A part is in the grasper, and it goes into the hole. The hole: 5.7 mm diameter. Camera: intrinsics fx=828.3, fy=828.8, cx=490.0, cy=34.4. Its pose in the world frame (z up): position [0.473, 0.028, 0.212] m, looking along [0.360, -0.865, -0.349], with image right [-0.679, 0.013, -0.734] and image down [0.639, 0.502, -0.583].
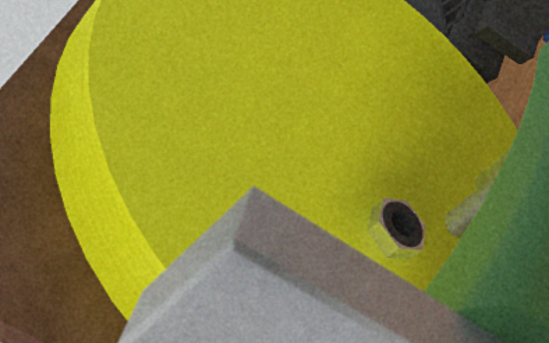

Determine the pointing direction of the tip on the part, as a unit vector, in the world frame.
[1.00, -0.06, 0.00]

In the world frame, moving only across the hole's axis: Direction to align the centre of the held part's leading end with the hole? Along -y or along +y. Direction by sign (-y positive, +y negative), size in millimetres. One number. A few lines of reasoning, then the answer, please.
Move toward the bottom of the picture ≈ -6.4 mm, along [0.03, 0.51, -0.86]
Move to the far side ≈ 4.2 mm, along [-0.06, -0.86, -0.51]
y: -6.4 × 0.51 + 4.2 × -0.86 = -6.9 mm
Answer: 6.9

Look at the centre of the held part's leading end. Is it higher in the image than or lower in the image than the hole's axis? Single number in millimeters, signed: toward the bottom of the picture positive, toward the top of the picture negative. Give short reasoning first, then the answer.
Tip at (453, 227), hole at (403, 223)
Gap along the axis ≈ 11.8 mm
Pushed straight in, it lands at (412, 259)
Its miss has a component of 33.7 px toward the bottom of the picture
Scale that way ≈ 5.27 px/mm
Offset = 33.7 / 5.27 = 6.4 mm
Answer: 6.4

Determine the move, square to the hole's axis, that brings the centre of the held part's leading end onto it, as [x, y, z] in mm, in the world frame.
[-0.4, -6.9, 3.3]

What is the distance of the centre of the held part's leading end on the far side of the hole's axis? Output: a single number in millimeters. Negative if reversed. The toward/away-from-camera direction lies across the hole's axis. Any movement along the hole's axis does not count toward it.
-4.2

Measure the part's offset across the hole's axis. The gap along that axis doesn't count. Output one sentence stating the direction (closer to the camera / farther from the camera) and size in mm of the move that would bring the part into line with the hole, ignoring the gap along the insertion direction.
Move it 4.2 mm farther from the camera.
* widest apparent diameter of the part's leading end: 21 px
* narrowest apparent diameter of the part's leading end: 12 px
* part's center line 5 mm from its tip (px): (471, 213)
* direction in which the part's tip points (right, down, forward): [-0.68, 0.61, 0.42]
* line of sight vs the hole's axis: 53°
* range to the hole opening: 16.6 cm
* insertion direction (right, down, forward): [-0.68, 0.61, 0.42]
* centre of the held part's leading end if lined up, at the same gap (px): (442, 191)
